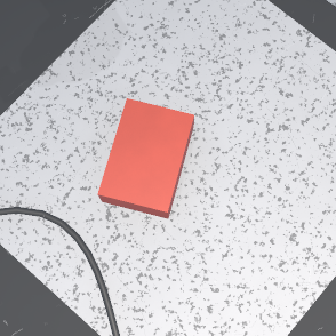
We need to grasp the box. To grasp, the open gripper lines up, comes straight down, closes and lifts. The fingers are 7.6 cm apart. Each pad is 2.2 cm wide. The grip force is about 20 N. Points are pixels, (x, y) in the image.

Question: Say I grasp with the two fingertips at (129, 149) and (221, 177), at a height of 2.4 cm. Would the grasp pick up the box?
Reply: No.
